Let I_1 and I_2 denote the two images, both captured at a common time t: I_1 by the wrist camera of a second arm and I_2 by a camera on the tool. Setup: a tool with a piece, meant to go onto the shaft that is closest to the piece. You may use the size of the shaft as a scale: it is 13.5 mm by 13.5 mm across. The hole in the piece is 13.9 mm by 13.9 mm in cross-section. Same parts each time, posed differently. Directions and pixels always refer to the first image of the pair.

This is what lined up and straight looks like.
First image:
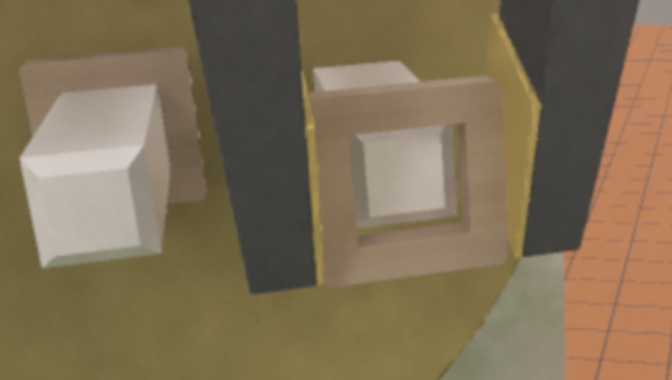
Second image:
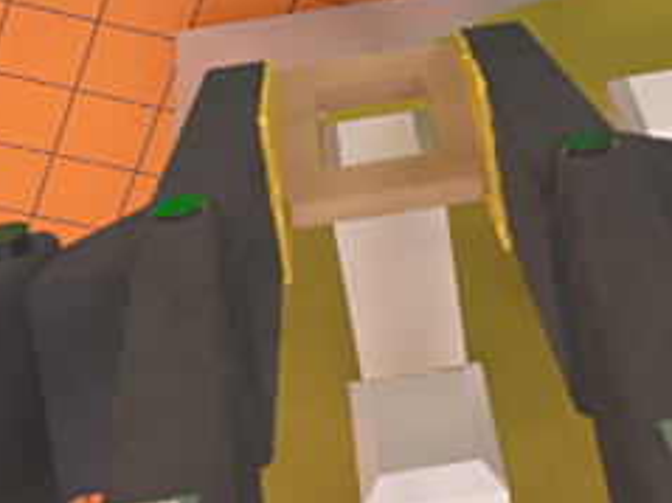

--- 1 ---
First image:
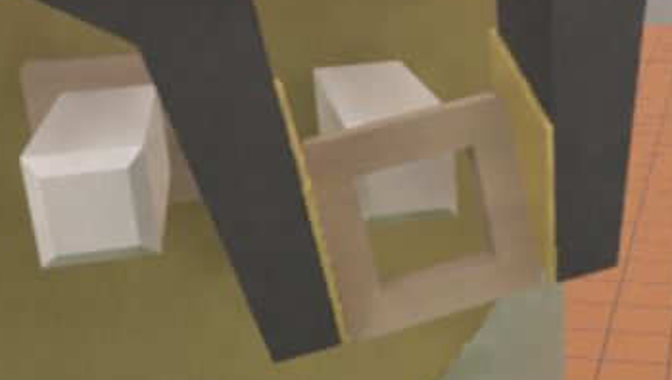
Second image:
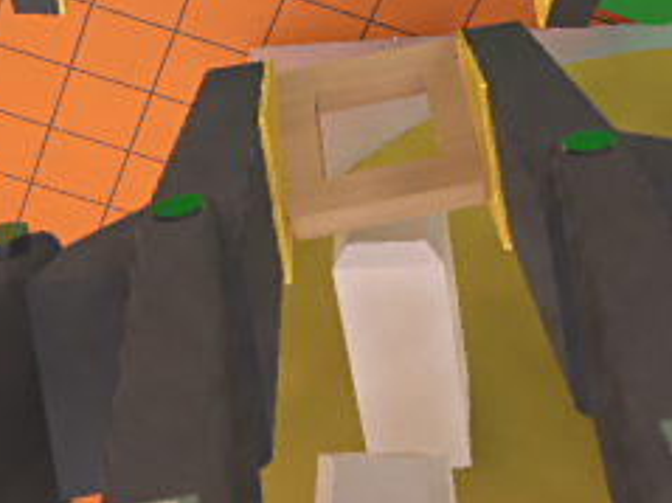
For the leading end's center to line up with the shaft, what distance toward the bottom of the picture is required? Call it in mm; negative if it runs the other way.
-1.7
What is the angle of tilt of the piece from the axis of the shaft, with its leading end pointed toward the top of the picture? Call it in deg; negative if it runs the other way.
-4
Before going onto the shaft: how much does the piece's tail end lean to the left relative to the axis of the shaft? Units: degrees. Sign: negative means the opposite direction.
-2
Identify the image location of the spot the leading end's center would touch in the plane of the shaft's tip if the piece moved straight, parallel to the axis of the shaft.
(404, 189)

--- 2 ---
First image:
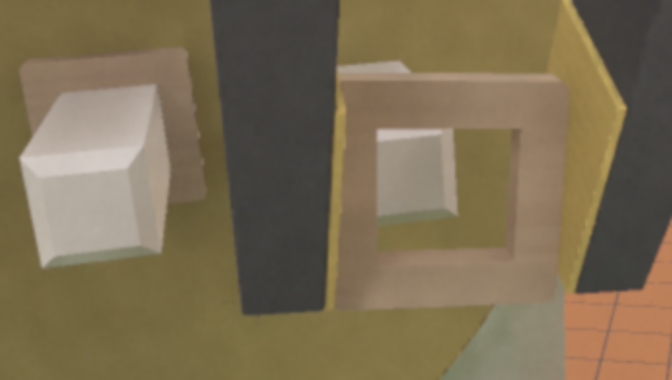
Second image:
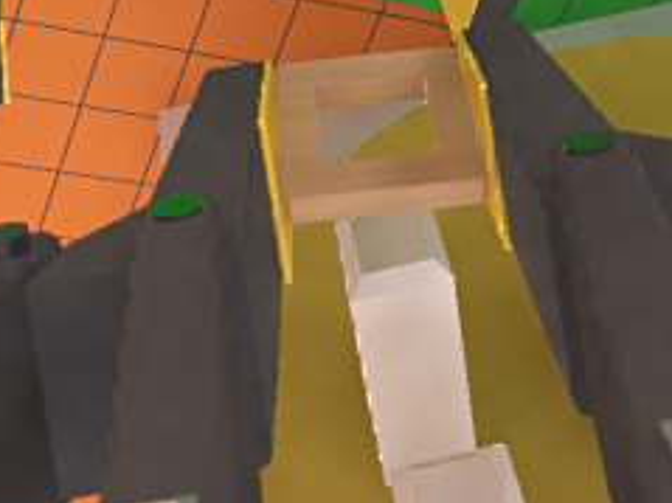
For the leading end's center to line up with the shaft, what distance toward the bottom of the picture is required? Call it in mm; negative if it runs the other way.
5.3
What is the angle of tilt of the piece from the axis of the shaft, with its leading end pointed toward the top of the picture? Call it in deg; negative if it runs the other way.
0
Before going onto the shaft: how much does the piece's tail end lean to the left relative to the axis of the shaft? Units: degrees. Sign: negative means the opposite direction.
4
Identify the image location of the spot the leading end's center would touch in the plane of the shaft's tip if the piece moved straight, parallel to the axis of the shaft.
(403, 134)

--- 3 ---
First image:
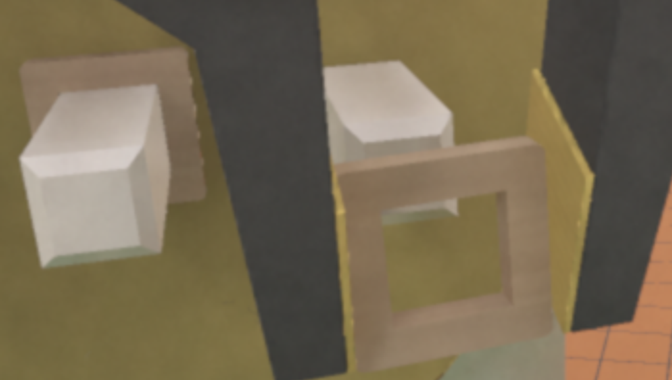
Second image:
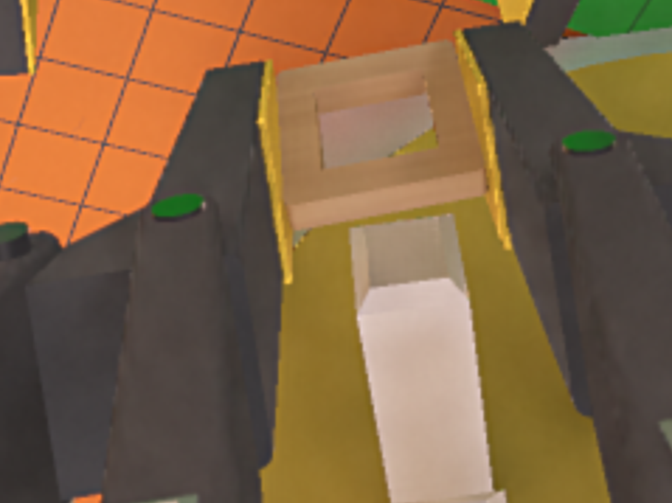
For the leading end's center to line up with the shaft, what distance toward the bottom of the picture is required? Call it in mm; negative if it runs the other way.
-4.6
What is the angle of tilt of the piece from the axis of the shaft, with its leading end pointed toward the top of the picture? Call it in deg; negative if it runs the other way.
1
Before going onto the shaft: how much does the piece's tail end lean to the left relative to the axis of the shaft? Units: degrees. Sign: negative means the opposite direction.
-2
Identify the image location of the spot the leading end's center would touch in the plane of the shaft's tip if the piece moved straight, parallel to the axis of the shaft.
(417, 210)

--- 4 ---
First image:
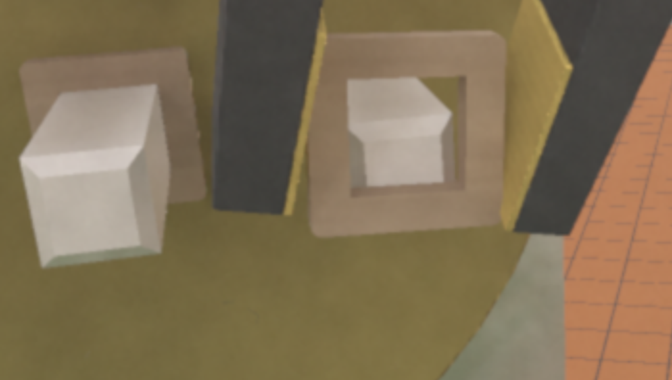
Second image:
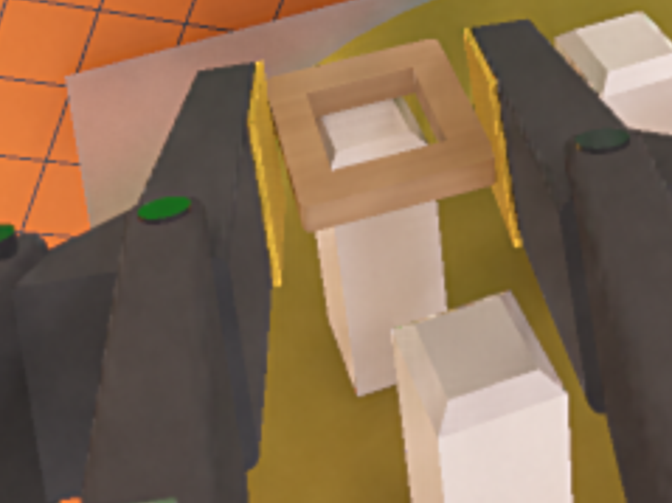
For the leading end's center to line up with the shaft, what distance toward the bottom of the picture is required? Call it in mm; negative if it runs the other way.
6.2
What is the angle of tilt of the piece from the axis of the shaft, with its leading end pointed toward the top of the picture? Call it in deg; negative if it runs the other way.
0
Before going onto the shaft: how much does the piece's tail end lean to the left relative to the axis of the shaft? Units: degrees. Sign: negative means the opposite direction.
-1
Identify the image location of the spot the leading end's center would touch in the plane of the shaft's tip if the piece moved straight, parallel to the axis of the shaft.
(400, 127)

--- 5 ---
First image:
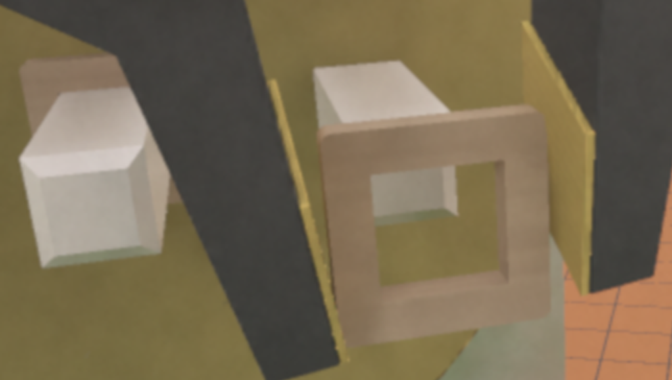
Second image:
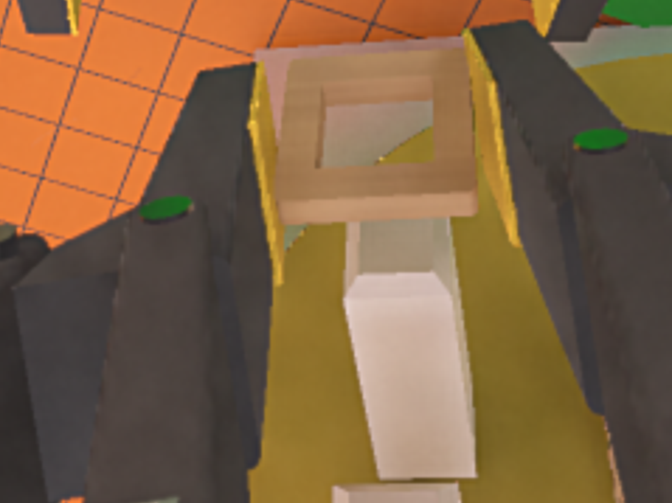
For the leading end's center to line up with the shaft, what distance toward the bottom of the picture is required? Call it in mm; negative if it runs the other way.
0.2
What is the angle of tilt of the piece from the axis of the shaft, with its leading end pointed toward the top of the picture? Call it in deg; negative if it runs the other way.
0
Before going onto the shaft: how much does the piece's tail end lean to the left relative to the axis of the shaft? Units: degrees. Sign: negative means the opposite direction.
0
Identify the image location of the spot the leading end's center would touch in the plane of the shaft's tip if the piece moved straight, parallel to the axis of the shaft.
(404, 174)
